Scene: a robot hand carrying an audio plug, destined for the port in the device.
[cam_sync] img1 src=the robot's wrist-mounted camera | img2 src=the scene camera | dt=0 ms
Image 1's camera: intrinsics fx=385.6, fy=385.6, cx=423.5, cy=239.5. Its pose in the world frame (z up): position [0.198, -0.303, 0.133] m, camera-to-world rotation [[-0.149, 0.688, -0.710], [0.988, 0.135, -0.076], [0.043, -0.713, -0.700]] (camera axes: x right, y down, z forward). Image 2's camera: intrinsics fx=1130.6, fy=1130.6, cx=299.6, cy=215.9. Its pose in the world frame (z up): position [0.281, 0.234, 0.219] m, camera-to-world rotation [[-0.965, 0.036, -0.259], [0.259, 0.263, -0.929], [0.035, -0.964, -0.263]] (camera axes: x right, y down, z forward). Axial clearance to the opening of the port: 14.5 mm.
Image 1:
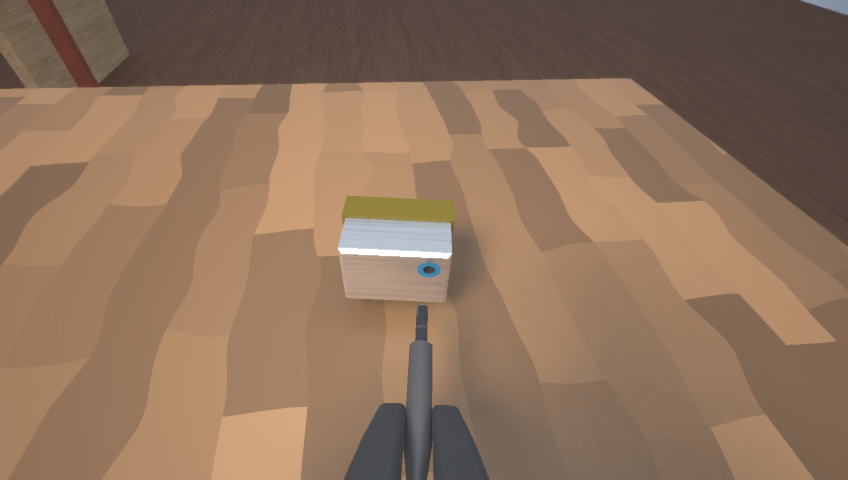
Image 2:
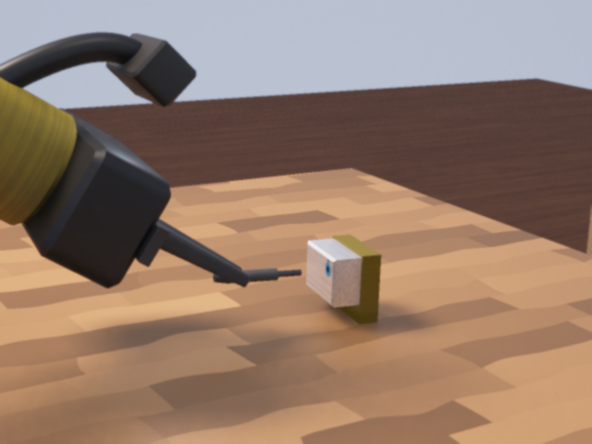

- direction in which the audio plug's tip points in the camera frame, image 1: [0.02, -0.68, 0.73]
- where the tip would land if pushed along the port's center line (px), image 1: (423, 271)
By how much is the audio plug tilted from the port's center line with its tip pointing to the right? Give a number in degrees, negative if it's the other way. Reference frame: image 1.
0
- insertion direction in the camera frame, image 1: [0.02, -0.70, 0.71]
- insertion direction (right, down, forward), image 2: [0.93, -0.07, 0.37]
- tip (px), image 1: (422, 306)
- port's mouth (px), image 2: (328, 269)
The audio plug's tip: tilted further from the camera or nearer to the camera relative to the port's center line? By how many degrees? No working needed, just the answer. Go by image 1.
1° further
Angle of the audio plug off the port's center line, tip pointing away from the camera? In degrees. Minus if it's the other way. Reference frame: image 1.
1
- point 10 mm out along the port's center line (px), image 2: (310, 271)
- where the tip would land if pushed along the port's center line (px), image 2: (326, 270)
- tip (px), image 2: (301, 272)
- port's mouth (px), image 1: (429, 269)
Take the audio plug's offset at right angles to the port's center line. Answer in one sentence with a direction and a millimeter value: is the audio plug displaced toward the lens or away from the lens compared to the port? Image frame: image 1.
It is displaced 1 mm away from the lens.
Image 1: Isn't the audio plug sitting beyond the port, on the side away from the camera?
Yes
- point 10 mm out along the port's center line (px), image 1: (428, 293)
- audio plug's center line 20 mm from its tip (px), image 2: (265, 274)
